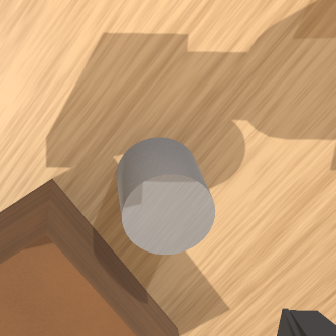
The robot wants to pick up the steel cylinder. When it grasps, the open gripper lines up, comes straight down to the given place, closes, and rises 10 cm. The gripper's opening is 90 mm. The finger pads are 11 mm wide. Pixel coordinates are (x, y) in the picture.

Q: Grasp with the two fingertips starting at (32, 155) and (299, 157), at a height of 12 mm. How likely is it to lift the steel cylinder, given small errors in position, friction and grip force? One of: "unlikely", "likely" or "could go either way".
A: could go either way
